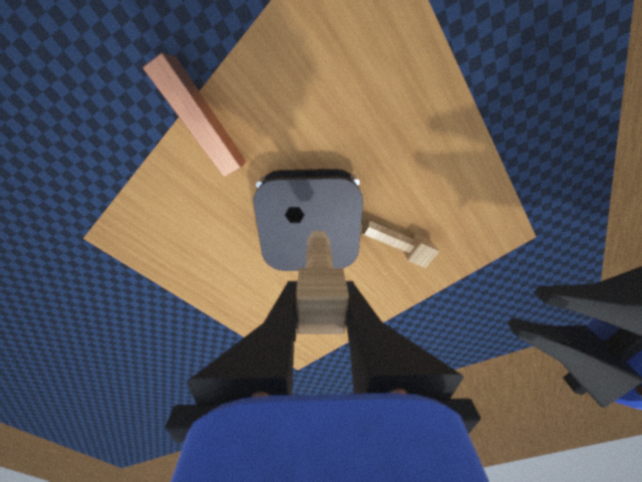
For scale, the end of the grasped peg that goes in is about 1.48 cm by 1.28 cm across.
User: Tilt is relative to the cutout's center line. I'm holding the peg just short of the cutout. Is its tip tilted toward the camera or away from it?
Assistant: Away from the camera.
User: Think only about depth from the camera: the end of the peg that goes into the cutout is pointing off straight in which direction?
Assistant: Away from the camera
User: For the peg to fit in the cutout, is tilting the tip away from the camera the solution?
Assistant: No
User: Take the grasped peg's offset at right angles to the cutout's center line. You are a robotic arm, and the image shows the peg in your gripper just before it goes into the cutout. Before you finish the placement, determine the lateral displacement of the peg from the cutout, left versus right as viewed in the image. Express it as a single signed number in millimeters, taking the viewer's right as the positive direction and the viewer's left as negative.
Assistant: +18 mm
